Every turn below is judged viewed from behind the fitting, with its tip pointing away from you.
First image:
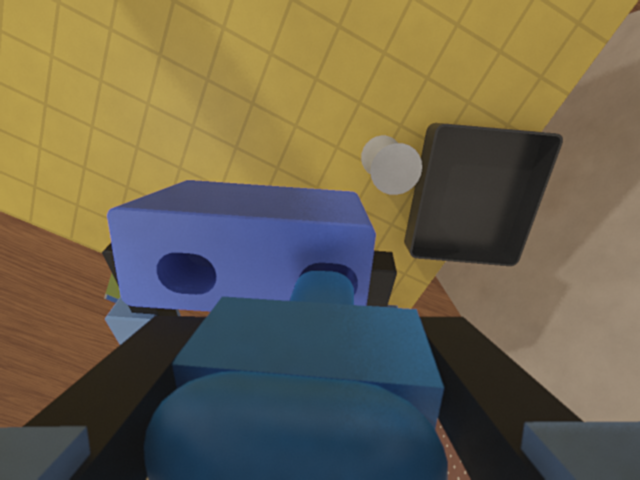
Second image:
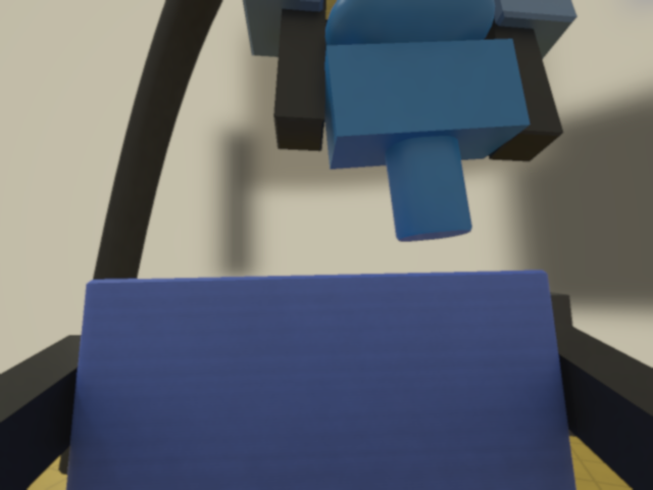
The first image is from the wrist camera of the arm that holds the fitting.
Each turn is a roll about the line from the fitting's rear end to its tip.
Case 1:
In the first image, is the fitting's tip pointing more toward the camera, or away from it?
Away
